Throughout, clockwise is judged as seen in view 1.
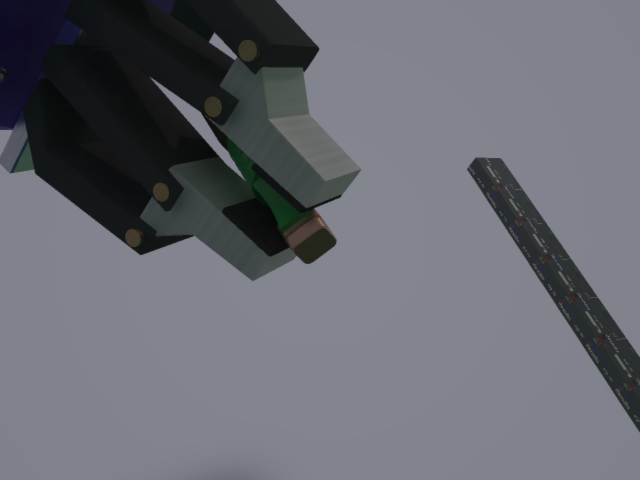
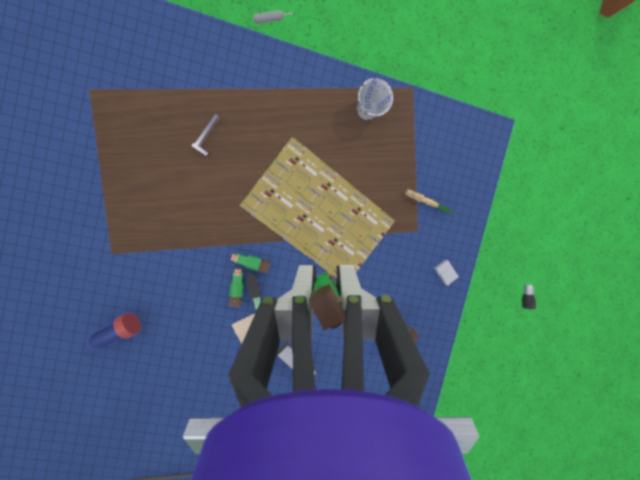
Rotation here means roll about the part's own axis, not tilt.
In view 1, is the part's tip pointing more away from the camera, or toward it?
Toward
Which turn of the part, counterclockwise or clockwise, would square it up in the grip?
Counterclockwise
